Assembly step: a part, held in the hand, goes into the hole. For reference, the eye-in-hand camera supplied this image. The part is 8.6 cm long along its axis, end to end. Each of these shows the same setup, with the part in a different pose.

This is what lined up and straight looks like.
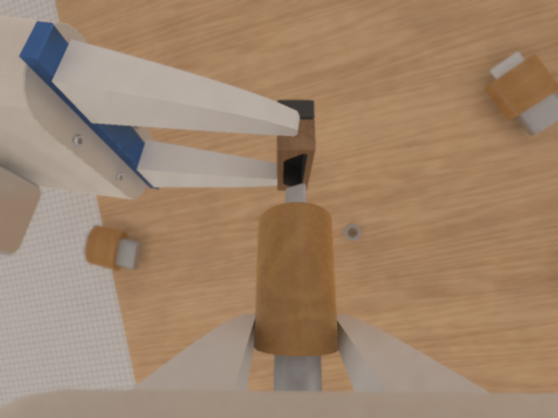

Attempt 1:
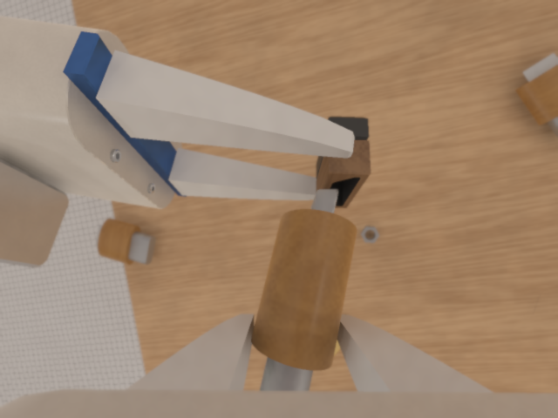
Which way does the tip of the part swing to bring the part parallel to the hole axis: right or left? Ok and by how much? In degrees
left, 12°

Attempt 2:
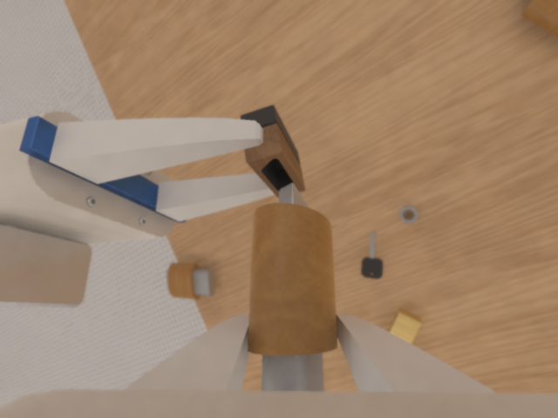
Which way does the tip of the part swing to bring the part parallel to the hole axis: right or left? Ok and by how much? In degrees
left, 9°

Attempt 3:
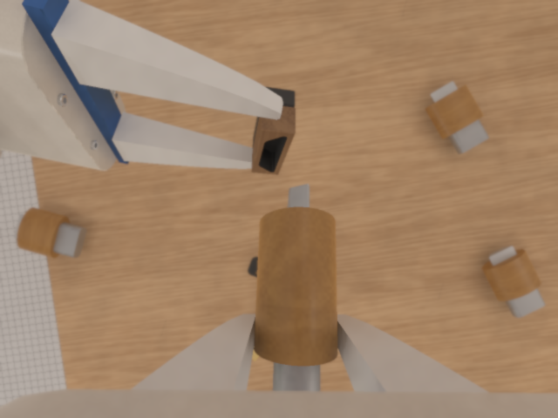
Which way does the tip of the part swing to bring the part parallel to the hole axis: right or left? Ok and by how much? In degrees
left, 1°
